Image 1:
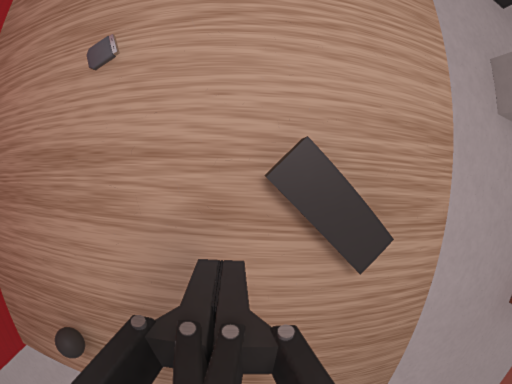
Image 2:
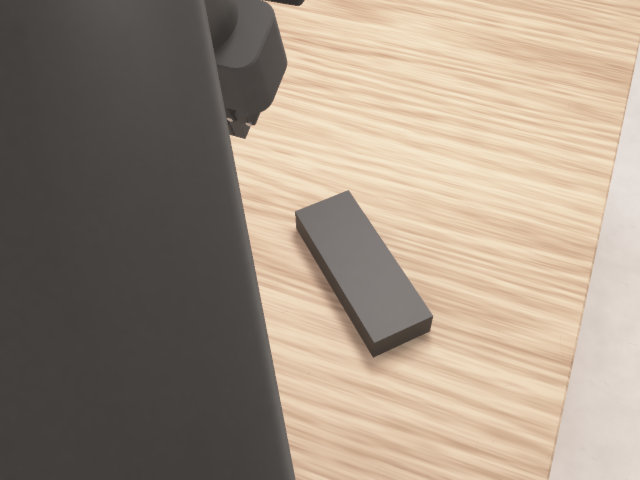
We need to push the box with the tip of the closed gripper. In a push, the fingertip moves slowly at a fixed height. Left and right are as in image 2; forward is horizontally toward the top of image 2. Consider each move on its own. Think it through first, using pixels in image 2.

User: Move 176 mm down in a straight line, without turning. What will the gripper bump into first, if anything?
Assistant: Path of the gripper's tip: [239, 124] to [258, 252]
Height above the table: 166 mm to -10 mm
After 164 mm, a finger hits the table at [253, 255].
Answer: The table

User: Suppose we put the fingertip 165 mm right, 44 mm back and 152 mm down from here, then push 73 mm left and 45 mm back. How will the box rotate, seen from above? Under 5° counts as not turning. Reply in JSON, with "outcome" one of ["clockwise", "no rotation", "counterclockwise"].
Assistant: Center of mass: [360, 269]
Path: [435, 275] to [356, 319]
Looking along the push, its line passes 43 mm left of the center of mass.
Pushing on the left turns it clockwise.
Answer: {"outcome": "clockwise"}

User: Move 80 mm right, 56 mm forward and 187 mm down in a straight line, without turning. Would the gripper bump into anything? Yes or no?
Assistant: Path of the gripper's tip: [239, 124] to [339, 213]
Height above the table: 166 mm to -21 mm
After 154 mm, a finger hits the box at [315, 203].
Answer: Yes
